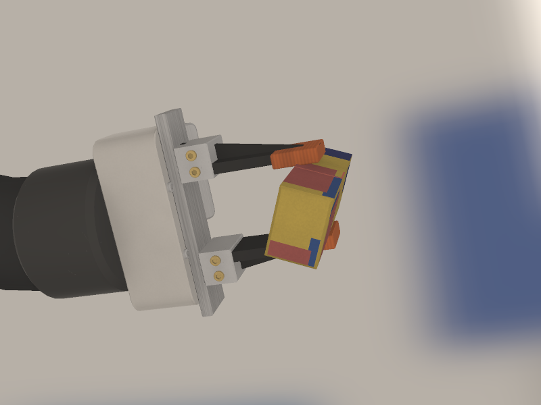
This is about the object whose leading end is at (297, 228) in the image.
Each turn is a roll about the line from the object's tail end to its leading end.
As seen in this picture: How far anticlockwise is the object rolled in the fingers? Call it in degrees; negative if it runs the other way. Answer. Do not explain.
-24

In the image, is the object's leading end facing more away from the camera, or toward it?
Toward
